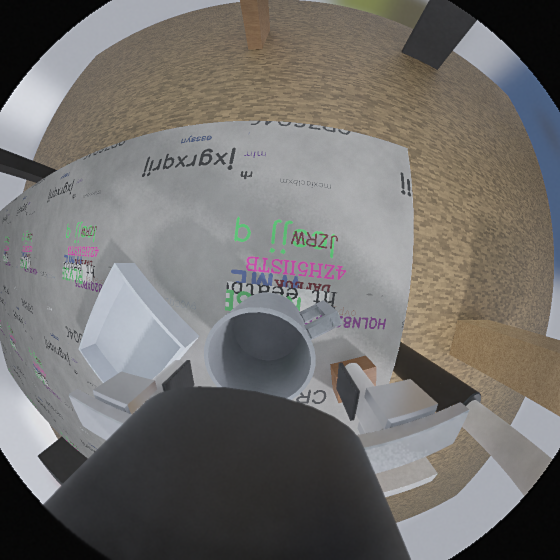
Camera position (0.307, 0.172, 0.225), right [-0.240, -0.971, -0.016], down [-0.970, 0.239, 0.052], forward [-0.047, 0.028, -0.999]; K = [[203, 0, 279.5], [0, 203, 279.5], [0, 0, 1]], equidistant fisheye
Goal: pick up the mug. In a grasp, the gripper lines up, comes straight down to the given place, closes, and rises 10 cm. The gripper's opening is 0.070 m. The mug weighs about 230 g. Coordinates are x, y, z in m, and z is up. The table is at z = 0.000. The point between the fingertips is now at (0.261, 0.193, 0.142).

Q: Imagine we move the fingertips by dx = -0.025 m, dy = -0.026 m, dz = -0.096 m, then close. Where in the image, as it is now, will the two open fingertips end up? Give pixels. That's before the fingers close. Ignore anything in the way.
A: (268, 343) and (342, 341)

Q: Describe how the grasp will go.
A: It's held firmly, and lifts cleanly.
